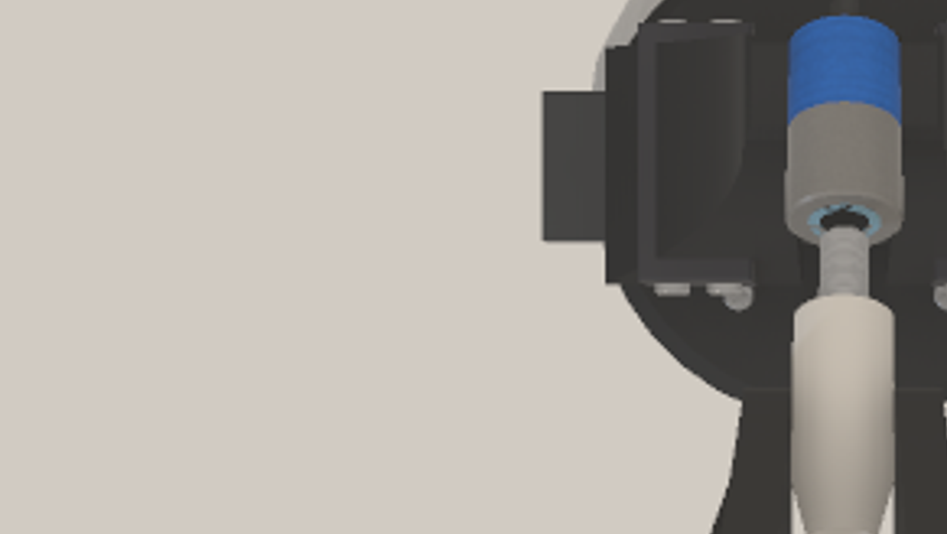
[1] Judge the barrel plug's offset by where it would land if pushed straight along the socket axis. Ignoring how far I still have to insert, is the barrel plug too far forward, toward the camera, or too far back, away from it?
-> It's too far forward.
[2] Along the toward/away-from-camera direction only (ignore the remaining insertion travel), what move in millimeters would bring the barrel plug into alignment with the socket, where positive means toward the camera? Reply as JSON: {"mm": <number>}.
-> {"mm": -2.0}
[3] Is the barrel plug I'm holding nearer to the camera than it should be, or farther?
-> It's nearer than it should be.
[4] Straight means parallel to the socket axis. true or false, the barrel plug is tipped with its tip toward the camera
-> false
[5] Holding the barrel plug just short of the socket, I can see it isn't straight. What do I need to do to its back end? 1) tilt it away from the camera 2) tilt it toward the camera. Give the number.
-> 1
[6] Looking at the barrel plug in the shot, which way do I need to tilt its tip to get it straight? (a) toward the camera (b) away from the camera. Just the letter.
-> a
